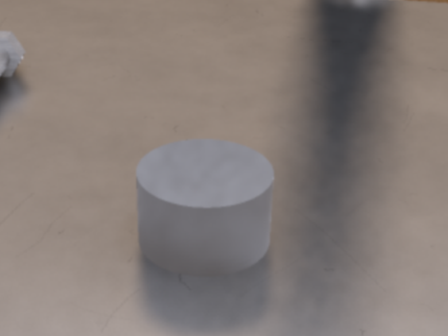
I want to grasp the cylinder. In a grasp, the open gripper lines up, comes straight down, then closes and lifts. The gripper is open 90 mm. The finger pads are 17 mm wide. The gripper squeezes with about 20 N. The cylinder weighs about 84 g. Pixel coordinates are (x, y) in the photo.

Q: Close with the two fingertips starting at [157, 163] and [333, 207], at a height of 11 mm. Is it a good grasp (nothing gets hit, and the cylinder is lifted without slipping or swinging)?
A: No.
